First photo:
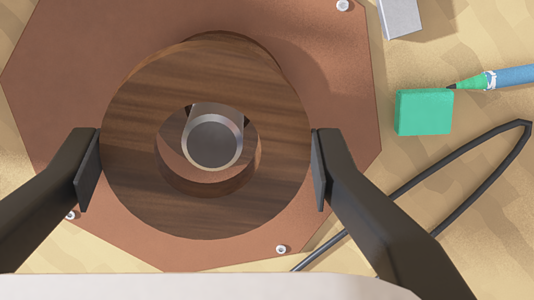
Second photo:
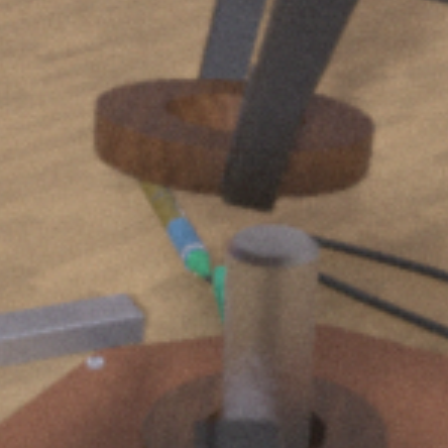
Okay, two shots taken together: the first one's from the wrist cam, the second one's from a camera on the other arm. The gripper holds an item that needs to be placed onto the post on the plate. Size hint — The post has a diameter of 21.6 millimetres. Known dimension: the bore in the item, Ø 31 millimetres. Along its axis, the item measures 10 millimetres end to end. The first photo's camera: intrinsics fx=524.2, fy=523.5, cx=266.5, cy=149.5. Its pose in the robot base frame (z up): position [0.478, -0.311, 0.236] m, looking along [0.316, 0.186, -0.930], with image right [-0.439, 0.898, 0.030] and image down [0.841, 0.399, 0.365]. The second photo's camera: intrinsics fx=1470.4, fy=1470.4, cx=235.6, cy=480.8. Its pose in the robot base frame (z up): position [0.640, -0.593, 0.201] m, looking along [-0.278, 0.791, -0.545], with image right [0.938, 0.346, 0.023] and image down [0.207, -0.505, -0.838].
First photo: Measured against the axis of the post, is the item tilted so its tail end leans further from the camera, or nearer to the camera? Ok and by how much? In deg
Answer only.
Further, 3°

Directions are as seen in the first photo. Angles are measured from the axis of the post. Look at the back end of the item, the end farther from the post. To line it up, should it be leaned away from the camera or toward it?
Toward it

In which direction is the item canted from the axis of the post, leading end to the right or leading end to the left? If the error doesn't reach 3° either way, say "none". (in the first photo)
Left

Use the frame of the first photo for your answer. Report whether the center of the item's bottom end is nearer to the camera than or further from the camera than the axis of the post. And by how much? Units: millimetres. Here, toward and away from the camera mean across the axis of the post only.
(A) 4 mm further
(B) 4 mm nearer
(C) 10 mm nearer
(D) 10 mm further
C

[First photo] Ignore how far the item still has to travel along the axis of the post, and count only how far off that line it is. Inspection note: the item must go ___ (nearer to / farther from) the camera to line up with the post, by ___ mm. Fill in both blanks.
Farther from, 10 mm
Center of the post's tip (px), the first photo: [211, 145]
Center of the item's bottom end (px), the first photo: [207, 138]
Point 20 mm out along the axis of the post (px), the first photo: [207, 167]
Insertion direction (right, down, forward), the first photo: [-0.03, -0.37, 0.93]
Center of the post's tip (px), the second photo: [272, 240]
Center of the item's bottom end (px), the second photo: [232, 156]
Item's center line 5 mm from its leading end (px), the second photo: [233, 133]
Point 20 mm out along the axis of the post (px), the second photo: [275, 156]
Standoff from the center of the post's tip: 20 mm
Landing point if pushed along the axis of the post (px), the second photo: [230, 240]
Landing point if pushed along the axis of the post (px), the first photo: [212, 118]
